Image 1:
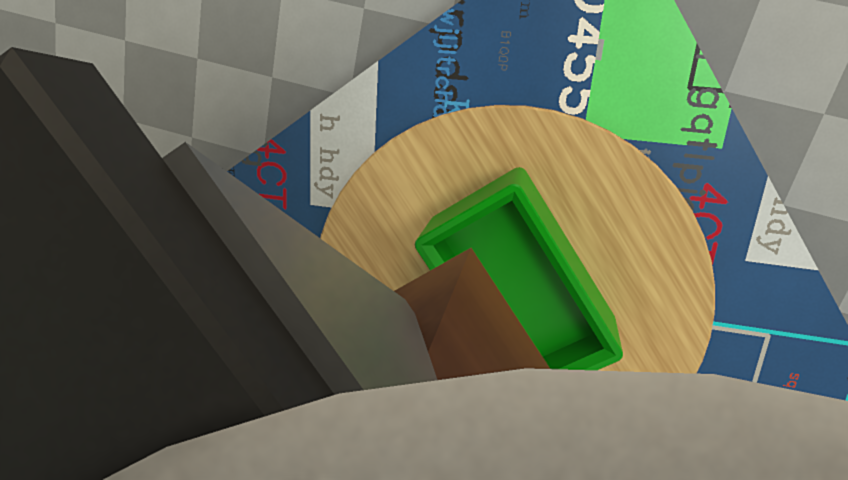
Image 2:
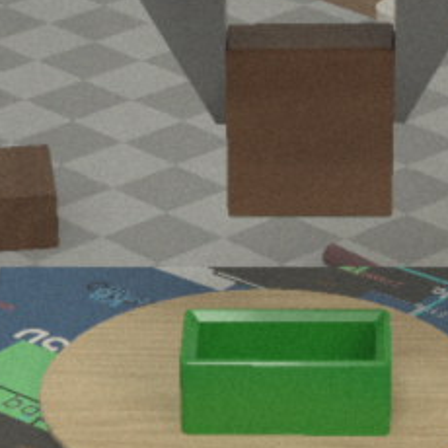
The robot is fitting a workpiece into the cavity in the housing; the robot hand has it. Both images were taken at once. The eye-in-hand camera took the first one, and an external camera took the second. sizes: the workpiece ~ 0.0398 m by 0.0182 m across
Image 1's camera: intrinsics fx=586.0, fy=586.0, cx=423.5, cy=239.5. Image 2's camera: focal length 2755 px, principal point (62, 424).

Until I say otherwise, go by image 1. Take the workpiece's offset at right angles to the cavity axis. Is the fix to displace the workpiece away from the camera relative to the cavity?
Yes
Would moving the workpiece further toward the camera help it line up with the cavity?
No
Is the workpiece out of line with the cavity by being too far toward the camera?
Yes
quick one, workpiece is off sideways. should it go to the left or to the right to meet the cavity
to the right
